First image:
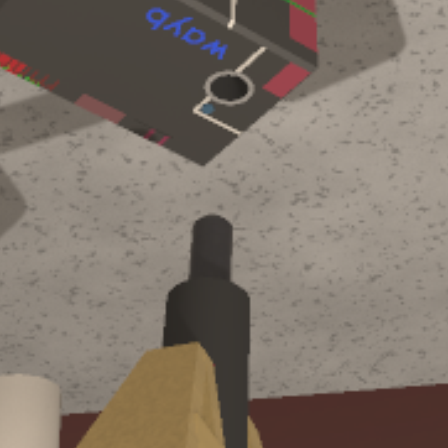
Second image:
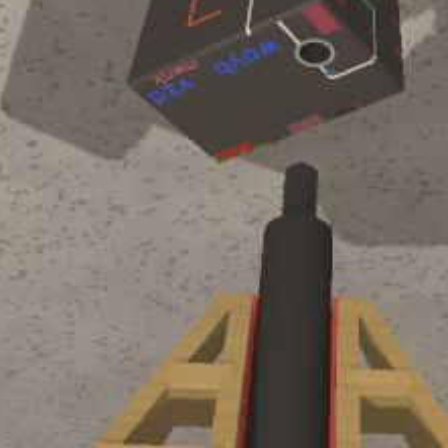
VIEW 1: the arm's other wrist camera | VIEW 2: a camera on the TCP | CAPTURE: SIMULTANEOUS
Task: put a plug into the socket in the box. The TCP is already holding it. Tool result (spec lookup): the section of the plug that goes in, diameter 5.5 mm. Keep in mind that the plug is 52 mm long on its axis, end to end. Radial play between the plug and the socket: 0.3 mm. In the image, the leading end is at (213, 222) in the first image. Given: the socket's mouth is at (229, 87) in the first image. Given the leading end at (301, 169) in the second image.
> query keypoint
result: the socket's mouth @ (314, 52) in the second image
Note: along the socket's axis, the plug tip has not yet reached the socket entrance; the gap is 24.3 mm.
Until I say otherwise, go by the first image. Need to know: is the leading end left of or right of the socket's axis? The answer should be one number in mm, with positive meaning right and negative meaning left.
-1.3

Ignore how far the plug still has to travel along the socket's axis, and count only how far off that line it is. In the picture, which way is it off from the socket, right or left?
left

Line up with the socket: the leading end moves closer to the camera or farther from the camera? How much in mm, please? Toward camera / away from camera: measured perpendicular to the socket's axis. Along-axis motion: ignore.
farther, 0.9 mm
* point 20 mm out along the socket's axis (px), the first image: (223, 199)
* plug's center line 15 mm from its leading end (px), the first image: (206, 332)
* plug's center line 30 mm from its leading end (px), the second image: (291, 369)
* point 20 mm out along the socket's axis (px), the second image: (310, 144)
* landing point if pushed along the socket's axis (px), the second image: (308, 55)
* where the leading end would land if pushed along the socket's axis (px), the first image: (221, 83)

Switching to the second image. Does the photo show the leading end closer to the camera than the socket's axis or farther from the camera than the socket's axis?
farther
